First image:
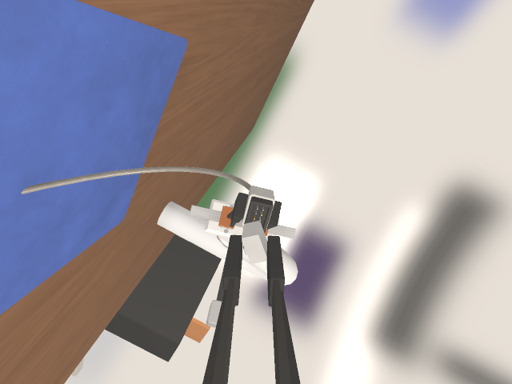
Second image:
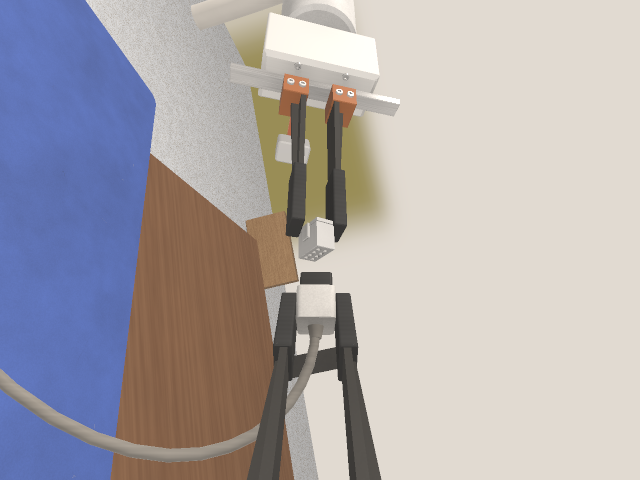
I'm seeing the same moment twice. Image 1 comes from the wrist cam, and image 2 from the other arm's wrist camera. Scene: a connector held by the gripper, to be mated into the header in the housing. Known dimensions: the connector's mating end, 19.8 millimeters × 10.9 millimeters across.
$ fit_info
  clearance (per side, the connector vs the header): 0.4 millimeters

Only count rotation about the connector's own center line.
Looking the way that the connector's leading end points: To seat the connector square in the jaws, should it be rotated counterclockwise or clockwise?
clockwise
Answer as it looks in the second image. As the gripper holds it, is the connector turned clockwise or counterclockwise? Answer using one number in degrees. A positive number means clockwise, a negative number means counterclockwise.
18
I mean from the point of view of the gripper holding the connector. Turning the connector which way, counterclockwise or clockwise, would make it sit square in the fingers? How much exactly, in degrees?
clockwise, 18°
